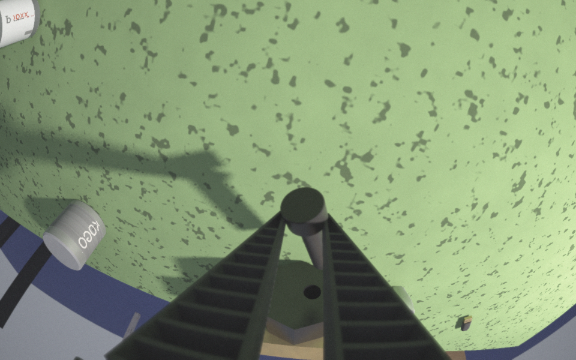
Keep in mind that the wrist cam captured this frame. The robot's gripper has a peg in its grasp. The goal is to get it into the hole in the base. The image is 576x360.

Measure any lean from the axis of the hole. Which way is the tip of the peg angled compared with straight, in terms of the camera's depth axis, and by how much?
Away from the camera, 15°
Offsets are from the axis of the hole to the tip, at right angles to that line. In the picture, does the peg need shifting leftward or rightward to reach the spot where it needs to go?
It needs shifting leftward.
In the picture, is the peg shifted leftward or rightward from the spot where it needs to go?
It's shifted rightward.
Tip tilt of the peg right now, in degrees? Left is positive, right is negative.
-11°
